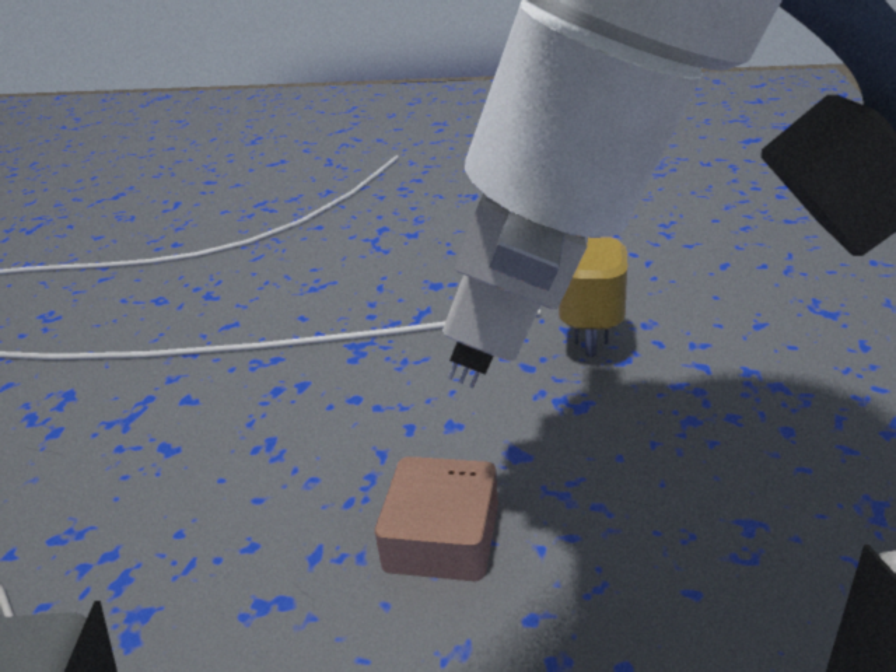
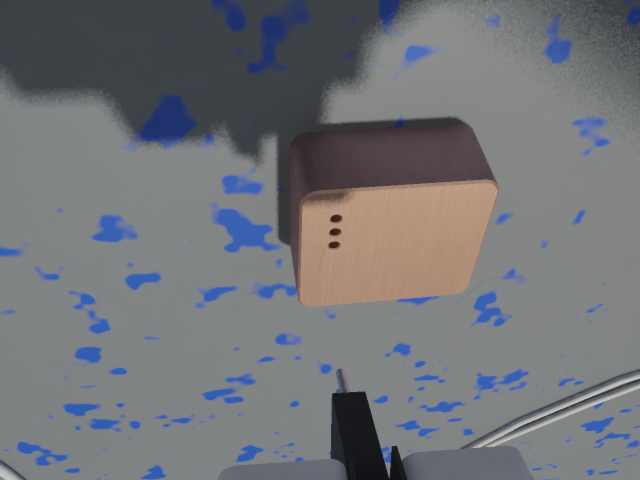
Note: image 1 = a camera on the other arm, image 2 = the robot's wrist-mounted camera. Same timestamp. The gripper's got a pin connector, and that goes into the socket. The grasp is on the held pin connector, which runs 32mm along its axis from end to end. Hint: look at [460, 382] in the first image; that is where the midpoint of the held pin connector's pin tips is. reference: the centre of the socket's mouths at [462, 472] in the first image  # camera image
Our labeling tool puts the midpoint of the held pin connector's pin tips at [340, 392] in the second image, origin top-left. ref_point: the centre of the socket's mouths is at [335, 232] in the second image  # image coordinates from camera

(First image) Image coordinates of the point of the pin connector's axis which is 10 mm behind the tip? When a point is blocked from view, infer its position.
[471, 357]
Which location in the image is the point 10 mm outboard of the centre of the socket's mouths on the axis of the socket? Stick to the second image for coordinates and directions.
[343, 275]
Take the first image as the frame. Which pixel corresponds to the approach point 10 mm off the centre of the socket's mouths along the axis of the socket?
[459, 448]
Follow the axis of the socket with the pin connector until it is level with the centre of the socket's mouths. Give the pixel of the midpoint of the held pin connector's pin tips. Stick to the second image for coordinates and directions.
[312, 229]
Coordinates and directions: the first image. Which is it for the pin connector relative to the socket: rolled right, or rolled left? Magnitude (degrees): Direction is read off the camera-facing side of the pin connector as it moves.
1 degree left
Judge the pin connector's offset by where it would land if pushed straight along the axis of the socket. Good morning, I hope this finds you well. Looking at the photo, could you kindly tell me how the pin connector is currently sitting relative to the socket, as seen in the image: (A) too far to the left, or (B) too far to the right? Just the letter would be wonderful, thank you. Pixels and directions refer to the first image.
B
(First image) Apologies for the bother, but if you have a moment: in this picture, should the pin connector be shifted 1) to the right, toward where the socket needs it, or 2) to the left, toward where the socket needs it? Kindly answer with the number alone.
2
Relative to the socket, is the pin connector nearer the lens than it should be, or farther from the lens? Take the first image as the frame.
Farther
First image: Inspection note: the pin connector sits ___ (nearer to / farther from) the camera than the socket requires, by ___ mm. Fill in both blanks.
Farther from, 3.8 mm
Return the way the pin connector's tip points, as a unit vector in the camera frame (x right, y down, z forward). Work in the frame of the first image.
[-0.31, 0.78, 0.54]
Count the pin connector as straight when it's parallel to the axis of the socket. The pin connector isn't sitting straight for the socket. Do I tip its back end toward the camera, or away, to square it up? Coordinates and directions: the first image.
Away
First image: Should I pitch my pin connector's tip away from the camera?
No.
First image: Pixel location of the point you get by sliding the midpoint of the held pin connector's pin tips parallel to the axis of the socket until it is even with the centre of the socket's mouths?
[468, 464]
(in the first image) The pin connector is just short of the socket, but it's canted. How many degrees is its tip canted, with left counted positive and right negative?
+23°
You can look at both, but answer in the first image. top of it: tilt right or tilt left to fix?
left
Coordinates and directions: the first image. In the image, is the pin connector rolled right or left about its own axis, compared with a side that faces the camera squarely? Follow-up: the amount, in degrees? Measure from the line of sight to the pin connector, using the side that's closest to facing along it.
3 degrees right
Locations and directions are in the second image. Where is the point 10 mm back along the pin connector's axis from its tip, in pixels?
[350, 439]
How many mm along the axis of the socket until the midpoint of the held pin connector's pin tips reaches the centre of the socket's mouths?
32.7 mm
